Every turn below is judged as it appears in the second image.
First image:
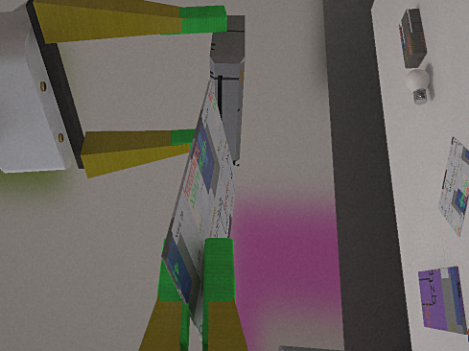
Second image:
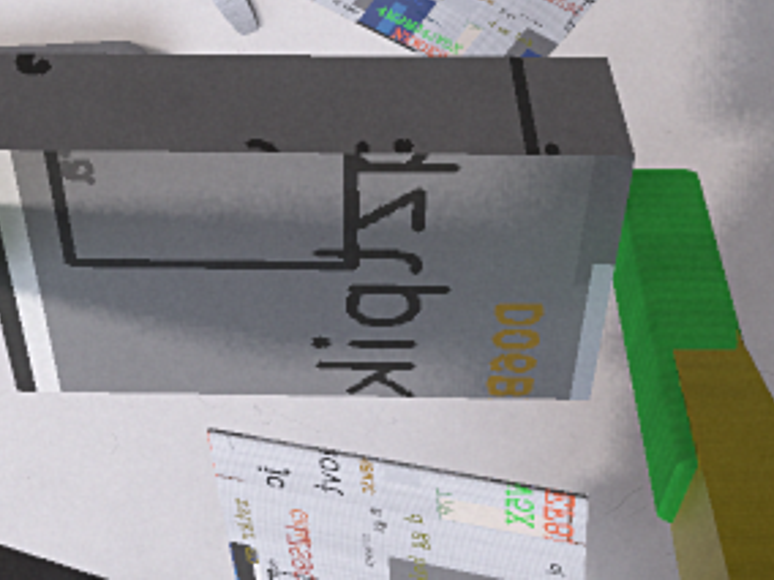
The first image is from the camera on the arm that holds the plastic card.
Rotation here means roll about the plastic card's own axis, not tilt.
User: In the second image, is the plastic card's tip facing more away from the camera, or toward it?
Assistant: Toward
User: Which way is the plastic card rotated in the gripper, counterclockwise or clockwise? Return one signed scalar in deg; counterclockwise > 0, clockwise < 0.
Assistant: -13
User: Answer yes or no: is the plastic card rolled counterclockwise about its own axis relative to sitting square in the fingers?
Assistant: No
